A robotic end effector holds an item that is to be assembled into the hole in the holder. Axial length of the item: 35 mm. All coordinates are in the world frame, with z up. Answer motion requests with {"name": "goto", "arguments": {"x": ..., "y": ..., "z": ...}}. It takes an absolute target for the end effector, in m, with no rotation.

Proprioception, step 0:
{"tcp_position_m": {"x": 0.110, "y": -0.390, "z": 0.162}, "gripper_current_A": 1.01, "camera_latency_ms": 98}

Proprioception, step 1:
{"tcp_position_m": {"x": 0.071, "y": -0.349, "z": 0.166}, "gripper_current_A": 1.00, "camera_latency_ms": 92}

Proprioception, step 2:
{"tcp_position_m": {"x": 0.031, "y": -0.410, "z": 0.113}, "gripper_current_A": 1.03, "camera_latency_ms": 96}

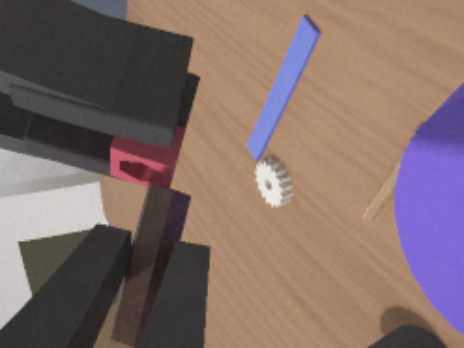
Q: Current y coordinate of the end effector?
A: -0.410
